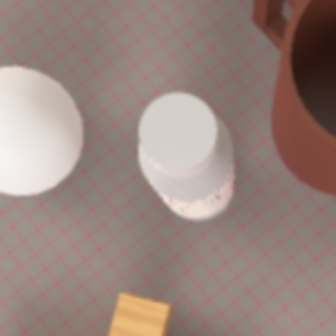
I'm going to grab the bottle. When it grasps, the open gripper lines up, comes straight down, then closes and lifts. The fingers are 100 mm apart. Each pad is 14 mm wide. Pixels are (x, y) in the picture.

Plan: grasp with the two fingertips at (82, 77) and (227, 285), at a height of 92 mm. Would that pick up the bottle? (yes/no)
no
